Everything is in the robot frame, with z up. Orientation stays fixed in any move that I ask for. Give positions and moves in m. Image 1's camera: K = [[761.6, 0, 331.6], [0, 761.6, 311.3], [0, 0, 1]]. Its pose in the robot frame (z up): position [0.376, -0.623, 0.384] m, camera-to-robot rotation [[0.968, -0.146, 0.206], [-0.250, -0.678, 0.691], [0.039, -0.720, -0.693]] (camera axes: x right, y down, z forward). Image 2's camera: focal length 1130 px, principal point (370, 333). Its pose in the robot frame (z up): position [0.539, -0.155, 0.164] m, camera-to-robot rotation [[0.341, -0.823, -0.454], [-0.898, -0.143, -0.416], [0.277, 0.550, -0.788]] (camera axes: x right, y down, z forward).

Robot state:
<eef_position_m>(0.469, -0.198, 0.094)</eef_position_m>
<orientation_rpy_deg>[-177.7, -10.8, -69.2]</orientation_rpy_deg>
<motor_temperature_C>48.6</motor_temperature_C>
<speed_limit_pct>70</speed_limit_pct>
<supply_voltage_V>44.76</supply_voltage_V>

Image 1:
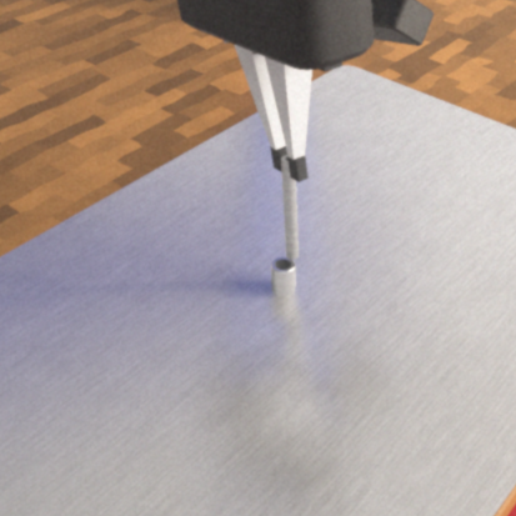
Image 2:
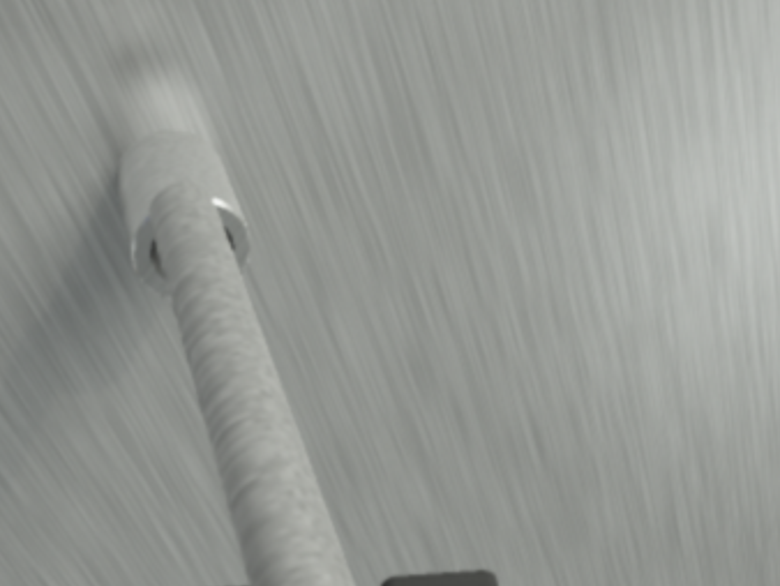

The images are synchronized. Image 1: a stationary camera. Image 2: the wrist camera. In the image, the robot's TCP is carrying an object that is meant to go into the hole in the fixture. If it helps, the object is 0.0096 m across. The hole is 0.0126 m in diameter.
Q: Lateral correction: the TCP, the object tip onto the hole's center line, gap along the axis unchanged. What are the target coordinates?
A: (0.461, -0.202, 0.094)
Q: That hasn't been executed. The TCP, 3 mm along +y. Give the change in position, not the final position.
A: (0.000, 0.003, 0.000)
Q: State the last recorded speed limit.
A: 70%
